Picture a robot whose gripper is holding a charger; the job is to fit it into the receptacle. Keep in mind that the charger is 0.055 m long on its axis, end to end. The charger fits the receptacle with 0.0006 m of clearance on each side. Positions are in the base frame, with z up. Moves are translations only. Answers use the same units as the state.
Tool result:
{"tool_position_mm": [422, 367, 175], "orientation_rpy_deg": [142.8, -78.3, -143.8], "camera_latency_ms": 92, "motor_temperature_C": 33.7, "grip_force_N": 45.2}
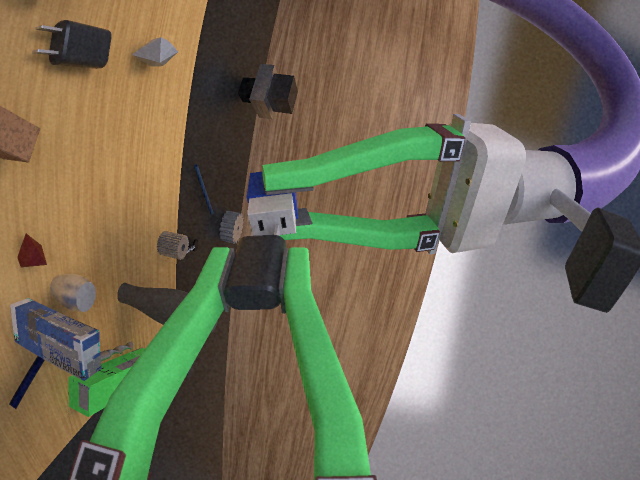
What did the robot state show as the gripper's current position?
[422, 367, 175]
